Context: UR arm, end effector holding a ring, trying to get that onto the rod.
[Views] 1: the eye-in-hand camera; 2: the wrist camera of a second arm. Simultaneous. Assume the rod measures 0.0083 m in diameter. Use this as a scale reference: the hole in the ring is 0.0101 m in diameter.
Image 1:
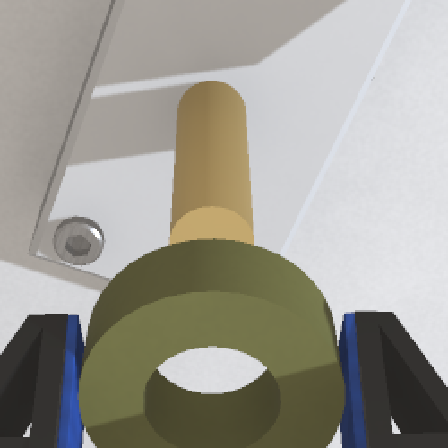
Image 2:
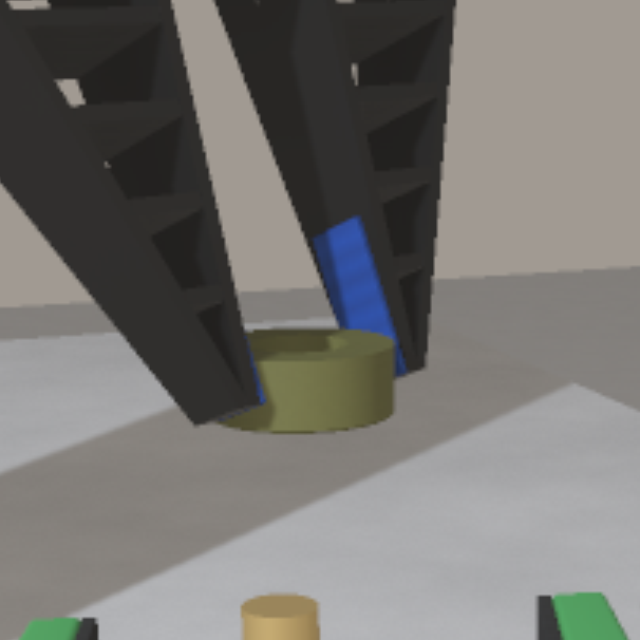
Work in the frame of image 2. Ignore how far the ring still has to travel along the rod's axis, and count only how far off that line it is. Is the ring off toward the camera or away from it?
toward
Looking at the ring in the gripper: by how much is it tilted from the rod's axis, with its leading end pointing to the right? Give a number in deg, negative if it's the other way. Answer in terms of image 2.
0
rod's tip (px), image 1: (212,243)
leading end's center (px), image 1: (211,343)
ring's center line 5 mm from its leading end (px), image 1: (211,383)
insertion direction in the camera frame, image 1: [-0.02, -0.56, 0.83]
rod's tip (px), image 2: (280,605)
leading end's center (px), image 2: (300,413)
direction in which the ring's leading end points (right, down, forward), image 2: [0.01, 0.98, 0.21]
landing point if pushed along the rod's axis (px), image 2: (304,613)
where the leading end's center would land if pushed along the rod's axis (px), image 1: (211,209)
